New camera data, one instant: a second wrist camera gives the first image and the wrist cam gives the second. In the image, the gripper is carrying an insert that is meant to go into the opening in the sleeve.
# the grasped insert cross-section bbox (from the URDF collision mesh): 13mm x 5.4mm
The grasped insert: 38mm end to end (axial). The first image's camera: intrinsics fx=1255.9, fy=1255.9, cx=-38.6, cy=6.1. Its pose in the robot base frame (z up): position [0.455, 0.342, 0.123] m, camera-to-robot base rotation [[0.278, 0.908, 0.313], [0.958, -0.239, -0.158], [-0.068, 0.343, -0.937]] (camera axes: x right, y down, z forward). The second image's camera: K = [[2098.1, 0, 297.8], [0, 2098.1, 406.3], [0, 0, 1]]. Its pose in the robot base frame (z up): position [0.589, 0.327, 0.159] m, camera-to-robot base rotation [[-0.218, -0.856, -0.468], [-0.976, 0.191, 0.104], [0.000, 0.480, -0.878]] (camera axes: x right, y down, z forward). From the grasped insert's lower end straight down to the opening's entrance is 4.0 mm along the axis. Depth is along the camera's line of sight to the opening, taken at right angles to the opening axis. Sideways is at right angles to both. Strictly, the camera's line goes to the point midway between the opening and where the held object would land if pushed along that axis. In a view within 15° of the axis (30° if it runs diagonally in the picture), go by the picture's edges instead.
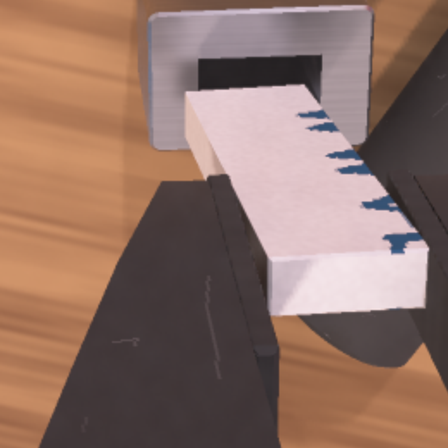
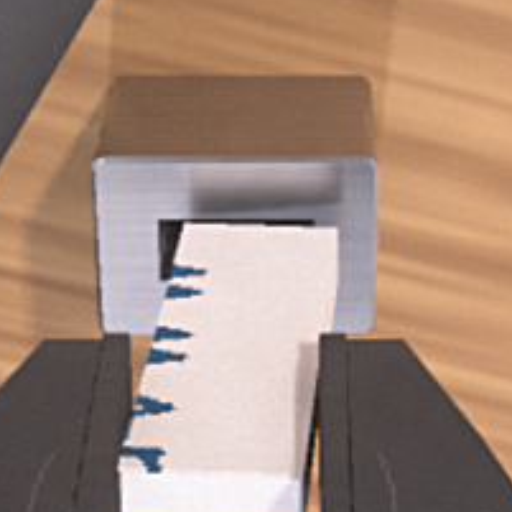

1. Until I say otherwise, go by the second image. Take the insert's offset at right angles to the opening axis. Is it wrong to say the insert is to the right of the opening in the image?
No
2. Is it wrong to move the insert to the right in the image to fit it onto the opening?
Yes
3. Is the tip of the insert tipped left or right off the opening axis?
right
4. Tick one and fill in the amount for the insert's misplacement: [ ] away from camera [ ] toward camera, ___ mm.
Toward camera, 1.7 mm
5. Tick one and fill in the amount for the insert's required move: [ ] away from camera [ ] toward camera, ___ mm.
Away from camera, 1.7 mm
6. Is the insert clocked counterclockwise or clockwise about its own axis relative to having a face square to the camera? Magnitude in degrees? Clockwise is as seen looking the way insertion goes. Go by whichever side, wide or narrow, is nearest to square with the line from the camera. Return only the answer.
counterclockwise, 10.8°
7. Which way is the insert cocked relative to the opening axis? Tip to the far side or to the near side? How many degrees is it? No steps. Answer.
near side, 3.3°
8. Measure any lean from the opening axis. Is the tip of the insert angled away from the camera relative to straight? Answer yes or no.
no
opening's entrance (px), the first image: [259, 81]
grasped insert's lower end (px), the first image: [243, 110]
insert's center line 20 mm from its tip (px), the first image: [290, 187]
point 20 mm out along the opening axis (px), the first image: [291, 163]
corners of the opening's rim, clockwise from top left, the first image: [198, 58], [322, 54], [320, 104], [198, 107]
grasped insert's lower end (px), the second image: [261, 252]
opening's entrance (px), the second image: [236, 250]
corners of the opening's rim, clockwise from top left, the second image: [157, 218], [314, 218], [313, 281], [159, 281]
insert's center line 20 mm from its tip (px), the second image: [237, 372]
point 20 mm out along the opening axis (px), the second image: [229, 355]
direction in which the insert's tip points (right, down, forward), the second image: [0.08, -0.52, 0.85]
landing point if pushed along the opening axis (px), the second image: [262, 233]
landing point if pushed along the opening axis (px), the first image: [238, 95]
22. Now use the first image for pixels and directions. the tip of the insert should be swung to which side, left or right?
right
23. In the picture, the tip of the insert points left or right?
left
